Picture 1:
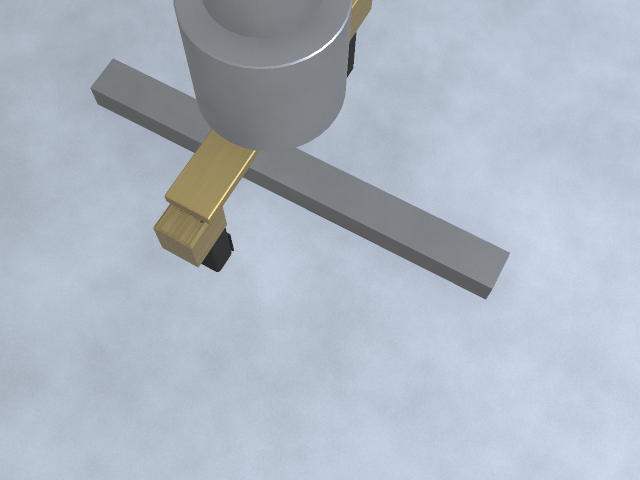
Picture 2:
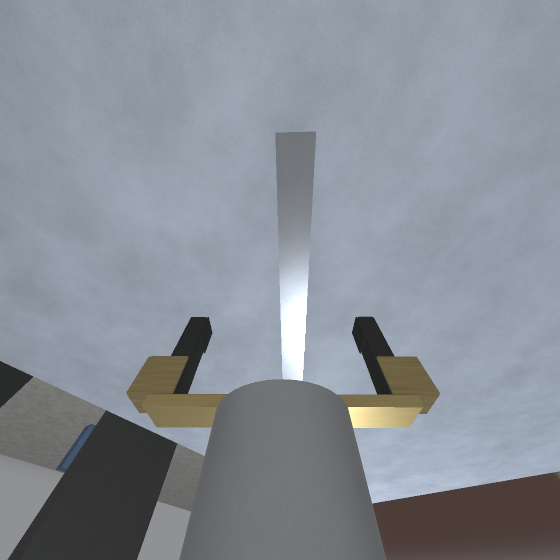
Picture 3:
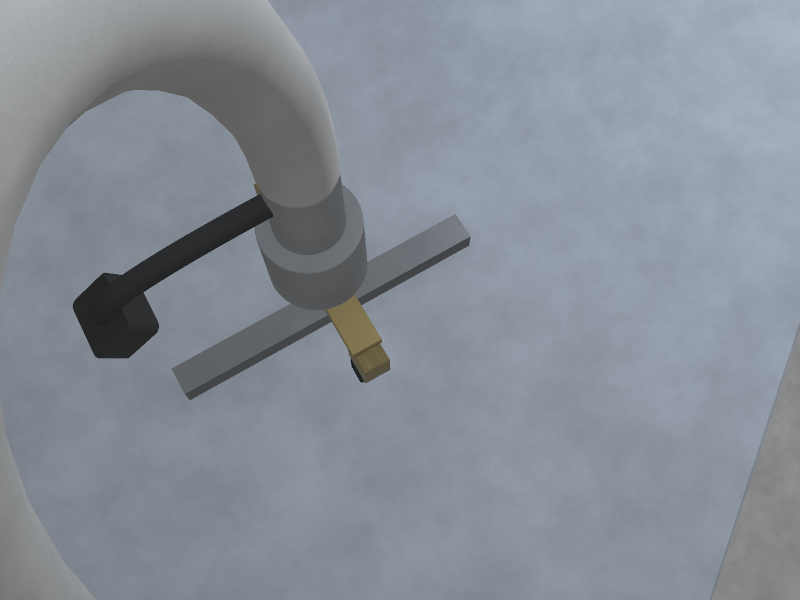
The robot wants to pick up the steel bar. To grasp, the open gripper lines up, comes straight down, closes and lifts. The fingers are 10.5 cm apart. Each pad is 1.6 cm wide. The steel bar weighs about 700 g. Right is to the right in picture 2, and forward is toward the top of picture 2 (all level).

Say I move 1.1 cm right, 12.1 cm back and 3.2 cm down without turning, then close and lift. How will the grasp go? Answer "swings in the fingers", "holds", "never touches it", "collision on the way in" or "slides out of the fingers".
swings in the fingers
